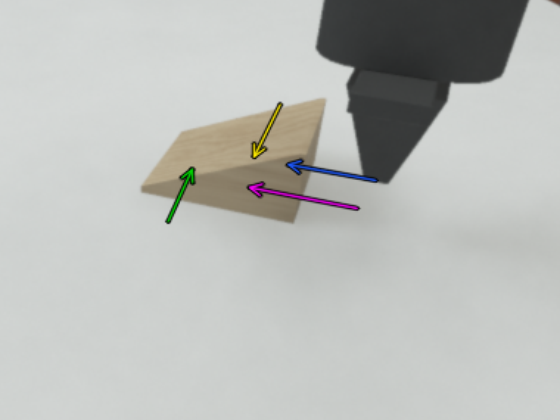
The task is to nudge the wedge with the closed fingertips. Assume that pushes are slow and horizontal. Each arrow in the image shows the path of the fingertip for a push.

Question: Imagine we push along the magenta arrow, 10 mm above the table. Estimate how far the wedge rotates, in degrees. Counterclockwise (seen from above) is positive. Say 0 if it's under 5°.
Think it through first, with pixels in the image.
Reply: The push goes from [357, 208] to [249, 187].
In the image, it goes mostly left.
The center of mass is at [253, 158].
The push's line passes below the center of mass.
Pushing left, below the center of mass, turns it clockwise.
Answer: -25
